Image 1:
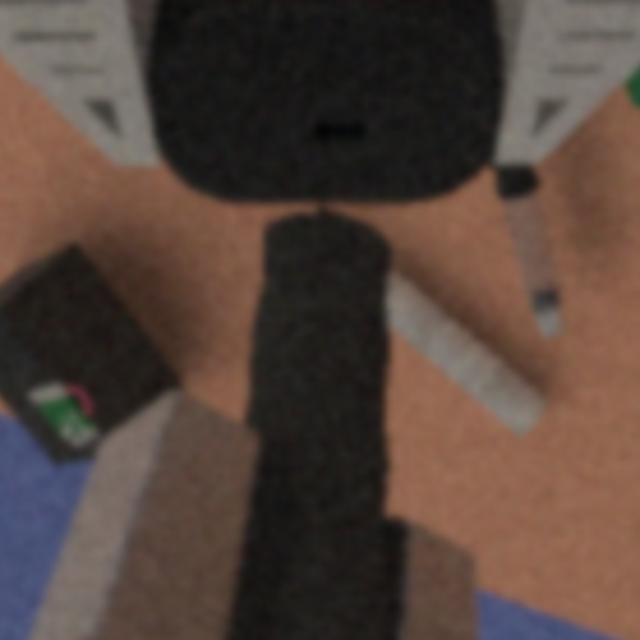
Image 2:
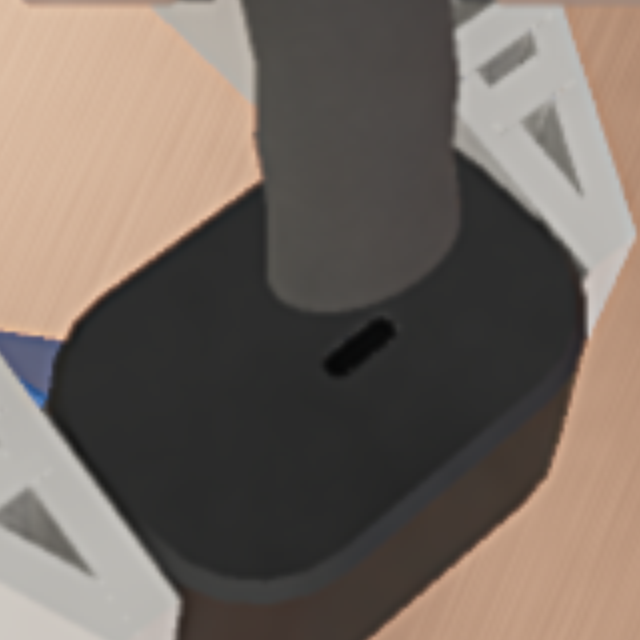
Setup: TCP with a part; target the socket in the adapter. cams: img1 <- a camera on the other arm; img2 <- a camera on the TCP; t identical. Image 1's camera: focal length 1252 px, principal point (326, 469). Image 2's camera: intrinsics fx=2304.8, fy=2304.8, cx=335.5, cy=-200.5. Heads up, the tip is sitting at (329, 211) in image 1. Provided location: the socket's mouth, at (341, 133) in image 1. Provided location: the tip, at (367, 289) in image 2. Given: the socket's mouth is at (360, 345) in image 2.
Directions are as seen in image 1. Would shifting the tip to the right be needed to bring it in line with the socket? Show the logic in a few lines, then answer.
Tip at (329, 211), socket at (341, 133)
Gap along the axis ≈ 10.0 mm
Pushed straight in, it lands at (329, 142)
Its miss has a component of 12.0 px to the left
Scale that way ≈ 10.14 px/mm
Offset = 12.0 / 10.14 = 1.2 mm
So: yes

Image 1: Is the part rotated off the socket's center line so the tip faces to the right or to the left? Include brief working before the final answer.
Tip at (329, 211)
30 mm back along its center line: (314, 448)
If it were straight, that would be at (330, 468)
The difference has a component of 15.0 px to the left
At about 12.59 px/mm, that's 15.0 / 12.59 = 1.2 mm
Its tail end leans asin(1.2 / 30) = 2° that way, so its tip points to the right
So: right

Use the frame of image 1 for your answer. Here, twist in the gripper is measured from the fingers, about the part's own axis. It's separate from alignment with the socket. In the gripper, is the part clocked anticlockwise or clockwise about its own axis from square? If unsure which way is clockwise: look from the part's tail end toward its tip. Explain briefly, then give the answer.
Across its tip, its midline runs from (316, 209) to (342, 213)
Square in the fingers, that would run from (319, 204) to (339, 218)
So it's rolled about 31° anticlockwise
So: anticlockwise

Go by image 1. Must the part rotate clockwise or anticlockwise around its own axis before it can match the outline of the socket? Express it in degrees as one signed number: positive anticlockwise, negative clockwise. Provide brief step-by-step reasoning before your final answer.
Across its tip, its midline runs from (316, 209) to (342, 213)
Matched to the socket, that would run from (316, 211) to (342, 211)
So it's rolled about 11° clockwise
So: +11

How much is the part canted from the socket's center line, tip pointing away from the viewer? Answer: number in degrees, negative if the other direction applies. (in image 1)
+5

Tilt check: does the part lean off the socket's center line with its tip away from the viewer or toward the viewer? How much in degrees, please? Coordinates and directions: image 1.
5 degrees away

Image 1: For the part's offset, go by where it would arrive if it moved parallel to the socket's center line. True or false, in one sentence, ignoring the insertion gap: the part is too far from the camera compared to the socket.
True, it is too far from the camera.

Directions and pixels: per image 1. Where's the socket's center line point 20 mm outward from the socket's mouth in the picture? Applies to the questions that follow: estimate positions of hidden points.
(342, 279)

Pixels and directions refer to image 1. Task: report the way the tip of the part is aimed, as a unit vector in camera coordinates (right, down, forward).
[0.04, -0.76, 0.65]

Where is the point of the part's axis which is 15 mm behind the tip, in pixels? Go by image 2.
(359, 142)

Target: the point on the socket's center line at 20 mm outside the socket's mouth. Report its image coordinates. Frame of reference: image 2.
(380, 174)

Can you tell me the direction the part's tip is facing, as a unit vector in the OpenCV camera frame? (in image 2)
[0.04, 0.69, 0.72]

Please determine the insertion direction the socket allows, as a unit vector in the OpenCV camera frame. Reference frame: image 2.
[-0.05, 0.66, 0.75]

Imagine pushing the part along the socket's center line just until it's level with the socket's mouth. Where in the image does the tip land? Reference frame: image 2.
(358, 369)
